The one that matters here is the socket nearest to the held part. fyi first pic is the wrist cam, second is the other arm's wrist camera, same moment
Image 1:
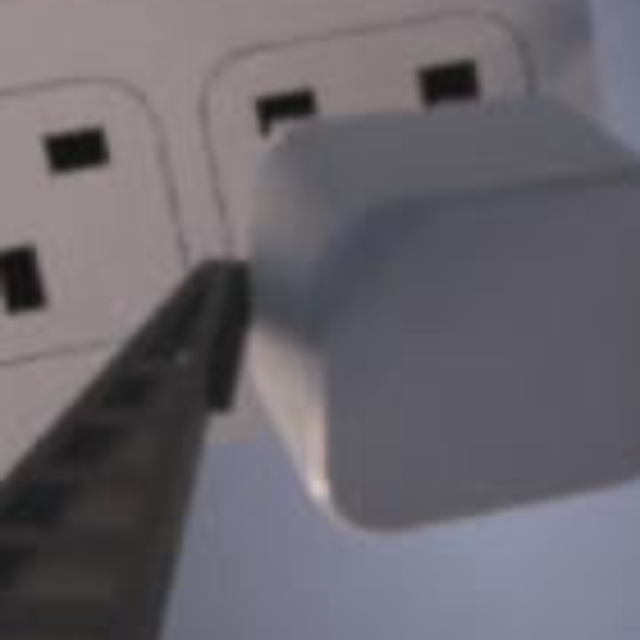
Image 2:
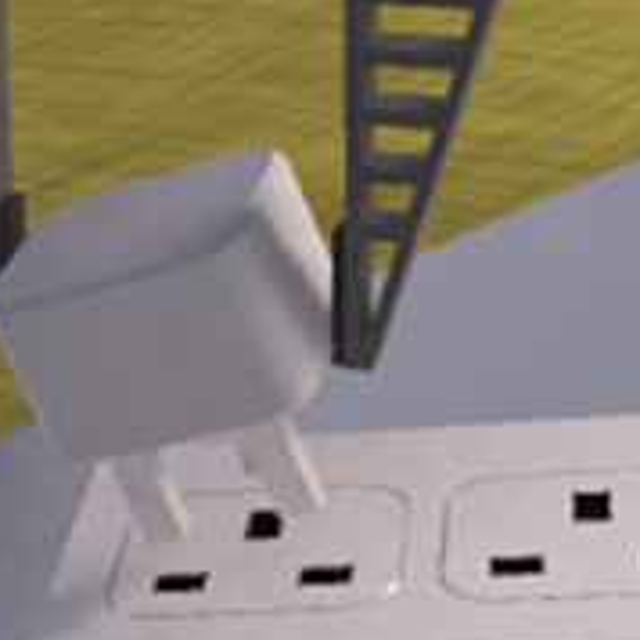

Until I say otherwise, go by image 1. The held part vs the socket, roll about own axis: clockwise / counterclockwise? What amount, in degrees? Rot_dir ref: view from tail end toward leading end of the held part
Clockwise, 10°
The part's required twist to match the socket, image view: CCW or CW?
CCW
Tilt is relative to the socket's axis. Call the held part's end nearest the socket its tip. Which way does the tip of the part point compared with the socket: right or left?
Left
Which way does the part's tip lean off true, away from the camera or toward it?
Away
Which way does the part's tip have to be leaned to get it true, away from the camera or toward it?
Toward
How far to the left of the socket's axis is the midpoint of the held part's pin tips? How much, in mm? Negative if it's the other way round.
0.7
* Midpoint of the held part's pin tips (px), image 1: (378, 194)
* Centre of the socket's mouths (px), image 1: (379, 161)
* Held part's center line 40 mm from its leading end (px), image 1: (494, 329)
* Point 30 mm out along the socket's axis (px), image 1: (395, 276)
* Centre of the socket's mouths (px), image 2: (259, 548)
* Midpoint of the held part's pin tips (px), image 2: (253, 488)
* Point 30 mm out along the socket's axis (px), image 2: (233, 369)
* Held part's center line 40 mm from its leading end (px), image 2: (147, 260)
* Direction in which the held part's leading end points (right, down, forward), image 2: [0.41, 0.84, 0.36]
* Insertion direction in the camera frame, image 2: [0.15, 0.91, 0.38]
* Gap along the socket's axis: 10.7 mm
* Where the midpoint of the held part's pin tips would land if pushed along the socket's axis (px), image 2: (262, 550)
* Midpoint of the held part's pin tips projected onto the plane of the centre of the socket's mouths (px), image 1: (374, 157)
